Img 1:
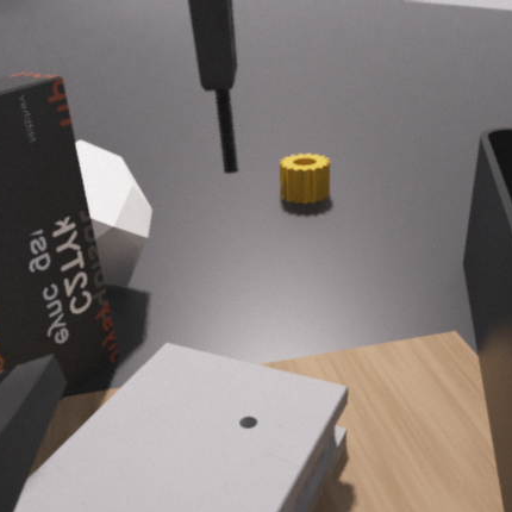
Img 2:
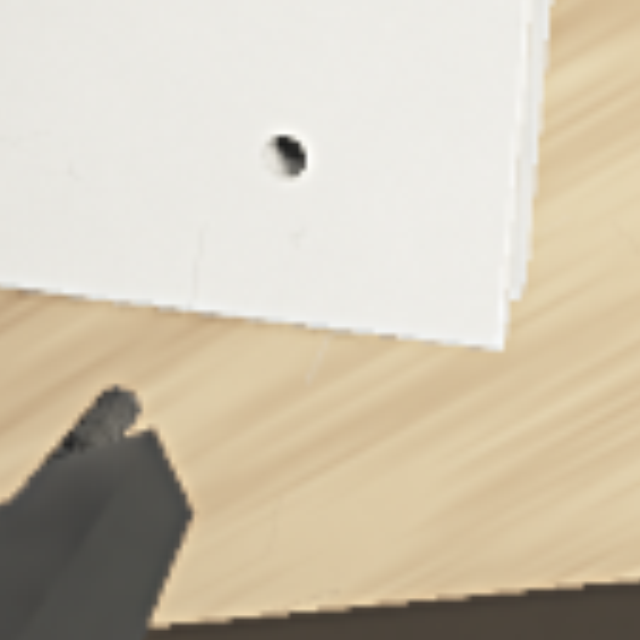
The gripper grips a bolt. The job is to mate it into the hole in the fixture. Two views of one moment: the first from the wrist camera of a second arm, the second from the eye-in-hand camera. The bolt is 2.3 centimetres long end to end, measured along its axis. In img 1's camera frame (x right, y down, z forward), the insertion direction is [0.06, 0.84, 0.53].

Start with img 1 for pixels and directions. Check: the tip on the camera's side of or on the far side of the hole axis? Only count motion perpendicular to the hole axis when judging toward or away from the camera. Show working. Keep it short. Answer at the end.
Img 1: tip at (231, 171), hole at (248, 422)
Img 2: tip at (119, 406), hole at (284, 157)
Let g be the gap along the axis, d the offset away from img 1's camera, and s the offset to the right in img 1
s ≈ 0.3 mm
In img 1 it looks 47.9 mm out along the axis: 0.75 g + 0.66 d = 47.9
In img 2 it looks 19.6 mm out along the axis: 0.39 g - 0.83 d + 0.41 s = 19.6
Solving: g = 59.8 mm, d = 4.6 mm
Final answer: Far side
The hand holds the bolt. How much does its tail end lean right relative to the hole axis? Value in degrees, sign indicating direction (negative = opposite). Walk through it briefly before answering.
Tip at (231, 171)
10 mm back along its center line: (225, 118)
If it were straight, that would be at (227, 118)
The difference has a component of 1.9 px left
At about 5.41 px/mm, that's 1.9 / 5.41 = 0.4 mm
Its tail end leans asin(0.4 / 10) = 2° that way, so its tip points right
Final answer: -2
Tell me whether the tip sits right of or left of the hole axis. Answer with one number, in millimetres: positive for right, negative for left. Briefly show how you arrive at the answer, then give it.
Tip at (231, 171), hole at (248, 422)
Gap along the axis ≈ 59.9 mm
Pushed straight in, it lands at (248, 410)
Its miss has a component of 1.3 px right
Scale that way ≈ 4.16 px/mm
Offset = 1.3 / 4.16 = 0.3 mm
Final answer: +0.3
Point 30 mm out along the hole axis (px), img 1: (240, 315)
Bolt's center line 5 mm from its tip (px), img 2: (96, 434)
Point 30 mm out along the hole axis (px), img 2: (191, 267)
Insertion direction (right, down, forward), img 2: [0.03, -0.38, 0.92]
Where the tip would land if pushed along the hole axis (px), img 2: (326, 144)
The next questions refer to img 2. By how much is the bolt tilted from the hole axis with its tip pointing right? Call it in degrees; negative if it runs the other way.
-2
